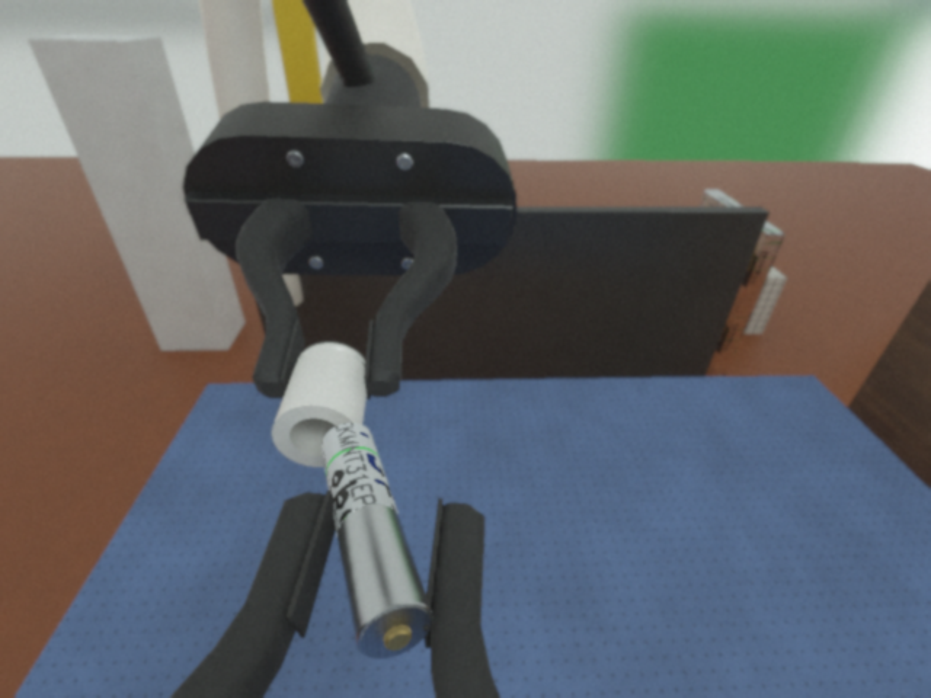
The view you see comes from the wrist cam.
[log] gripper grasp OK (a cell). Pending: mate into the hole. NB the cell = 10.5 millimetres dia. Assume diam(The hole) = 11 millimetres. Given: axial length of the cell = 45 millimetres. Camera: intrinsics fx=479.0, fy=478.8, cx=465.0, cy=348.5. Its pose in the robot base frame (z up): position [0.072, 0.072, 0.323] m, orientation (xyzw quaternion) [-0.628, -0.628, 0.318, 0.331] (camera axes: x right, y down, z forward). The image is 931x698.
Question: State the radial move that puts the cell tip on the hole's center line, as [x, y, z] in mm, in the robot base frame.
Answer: [0.4, -6.6, 0.1]
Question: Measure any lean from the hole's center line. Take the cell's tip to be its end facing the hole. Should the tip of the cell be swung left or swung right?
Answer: It should be swung right.
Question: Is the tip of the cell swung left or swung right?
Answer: It's swung left.
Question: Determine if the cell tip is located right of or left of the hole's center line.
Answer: Right
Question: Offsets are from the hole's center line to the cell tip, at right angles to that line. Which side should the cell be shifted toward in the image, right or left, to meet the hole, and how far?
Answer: Left, 6.4 mm
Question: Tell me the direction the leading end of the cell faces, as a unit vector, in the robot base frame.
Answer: [-0.92, -0.35, -0.16]
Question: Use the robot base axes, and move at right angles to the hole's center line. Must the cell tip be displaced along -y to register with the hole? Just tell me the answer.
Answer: Yes
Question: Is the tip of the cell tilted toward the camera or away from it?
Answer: away
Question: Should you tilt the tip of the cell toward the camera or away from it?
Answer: toward
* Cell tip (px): (347, 443)
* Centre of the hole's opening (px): (316, 437)
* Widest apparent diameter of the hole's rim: 54 px
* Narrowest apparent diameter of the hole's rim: 37 px
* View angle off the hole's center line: 46°
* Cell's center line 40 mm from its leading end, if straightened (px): (310, 647)
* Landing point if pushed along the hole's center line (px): (348, 436)
